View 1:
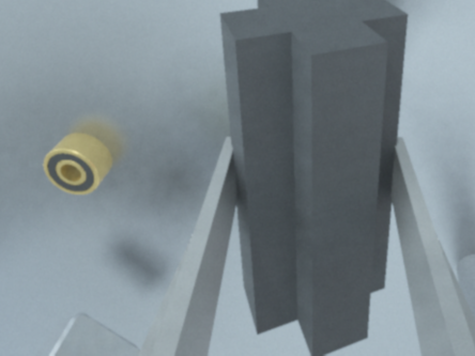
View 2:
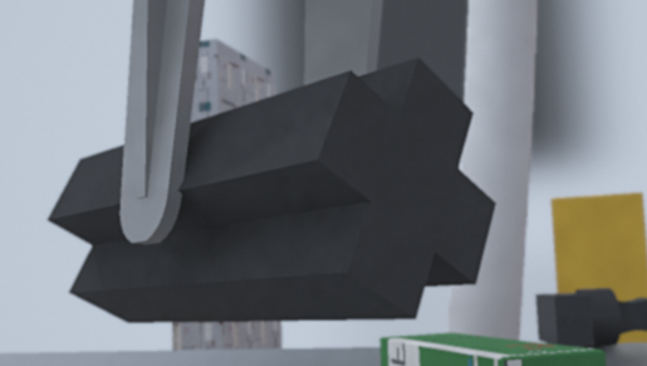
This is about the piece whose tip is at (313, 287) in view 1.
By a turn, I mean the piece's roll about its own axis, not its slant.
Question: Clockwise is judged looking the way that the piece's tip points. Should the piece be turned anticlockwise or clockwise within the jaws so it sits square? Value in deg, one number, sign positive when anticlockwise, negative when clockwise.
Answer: -21

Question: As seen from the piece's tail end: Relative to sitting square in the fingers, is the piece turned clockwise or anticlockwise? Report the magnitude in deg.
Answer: 21° anticlockwise

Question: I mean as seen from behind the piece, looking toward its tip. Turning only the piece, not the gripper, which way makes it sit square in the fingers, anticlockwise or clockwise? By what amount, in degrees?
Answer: 21° clockwise

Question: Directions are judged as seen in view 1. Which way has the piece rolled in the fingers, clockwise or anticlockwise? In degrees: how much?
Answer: 21° anticlockwise
